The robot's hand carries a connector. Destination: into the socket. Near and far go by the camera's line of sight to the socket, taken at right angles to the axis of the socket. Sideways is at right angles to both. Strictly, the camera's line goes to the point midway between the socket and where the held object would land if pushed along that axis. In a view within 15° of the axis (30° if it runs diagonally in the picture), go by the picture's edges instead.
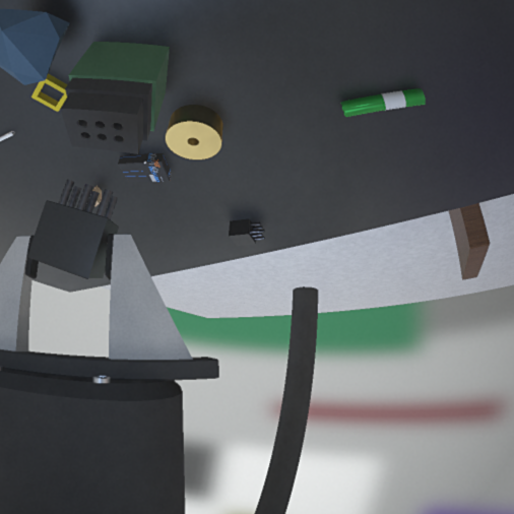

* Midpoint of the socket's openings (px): (100, 131)
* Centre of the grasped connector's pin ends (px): (92, 188)
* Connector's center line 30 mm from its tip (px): (67, 265)
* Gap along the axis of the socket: 30.6 mm
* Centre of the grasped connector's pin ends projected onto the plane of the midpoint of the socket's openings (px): (113, 130)
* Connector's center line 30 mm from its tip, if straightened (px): (69, 264)
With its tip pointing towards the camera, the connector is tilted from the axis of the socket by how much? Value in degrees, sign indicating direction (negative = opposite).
17
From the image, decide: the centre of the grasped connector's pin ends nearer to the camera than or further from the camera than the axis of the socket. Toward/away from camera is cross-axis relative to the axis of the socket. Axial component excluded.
Nearer
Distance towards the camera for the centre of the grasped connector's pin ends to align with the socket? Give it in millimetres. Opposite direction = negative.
-3.5
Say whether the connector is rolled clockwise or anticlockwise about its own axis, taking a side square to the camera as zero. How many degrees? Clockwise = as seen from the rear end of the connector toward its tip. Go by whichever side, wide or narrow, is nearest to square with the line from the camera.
Anticlockwise, 23 degrees
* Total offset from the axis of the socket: 6.4 mm
